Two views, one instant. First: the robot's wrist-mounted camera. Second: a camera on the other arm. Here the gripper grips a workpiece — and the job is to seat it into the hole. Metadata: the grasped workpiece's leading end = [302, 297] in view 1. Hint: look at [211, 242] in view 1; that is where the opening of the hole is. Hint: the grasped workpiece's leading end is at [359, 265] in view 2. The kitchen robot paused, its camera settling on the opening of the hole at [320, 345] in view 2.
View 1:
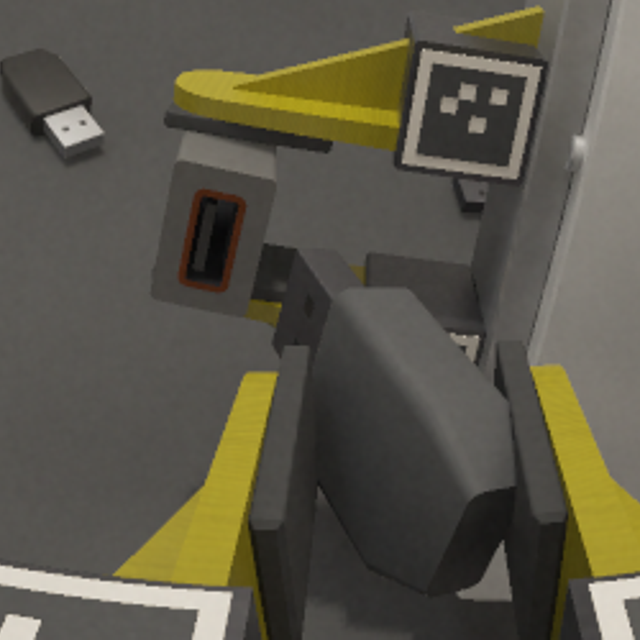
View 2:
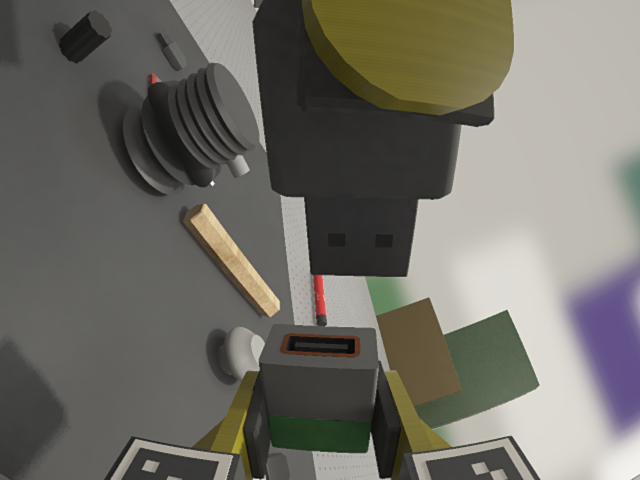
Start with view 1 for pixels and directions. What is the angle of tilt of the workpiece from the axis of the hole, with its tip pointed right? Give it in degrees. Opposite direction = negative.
-19
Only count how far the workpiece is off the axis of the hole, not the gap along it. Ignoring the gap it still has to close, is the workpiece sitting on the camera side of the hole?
Yes
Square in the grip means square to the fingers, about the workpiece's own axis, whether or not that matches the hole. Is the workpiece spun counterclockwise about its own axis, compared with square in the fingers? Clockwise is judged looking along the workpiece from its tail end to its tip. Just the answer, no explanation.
no
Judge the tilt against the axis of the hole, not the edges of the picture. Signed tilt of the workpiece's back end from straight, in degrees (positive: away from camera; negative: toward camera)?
+4°
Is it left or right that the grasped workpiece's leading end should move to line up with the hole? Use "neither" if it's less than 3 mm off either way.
left
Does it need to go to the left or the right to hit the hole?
left
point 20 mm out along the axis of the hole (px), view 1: [199, 329]
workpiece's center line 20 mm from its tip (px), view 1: [387, 422]
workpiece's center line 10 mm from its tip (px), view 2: [361, 196]
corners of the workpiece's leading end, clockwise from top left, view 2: [314, 253], [404, 255], [407, 278], [310, 276]
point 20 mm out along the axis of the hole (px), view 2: [319, 238]
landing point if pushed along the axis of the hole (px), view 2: [353, 382]
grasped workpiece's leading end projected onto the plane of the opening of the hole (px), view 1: [297, 216]
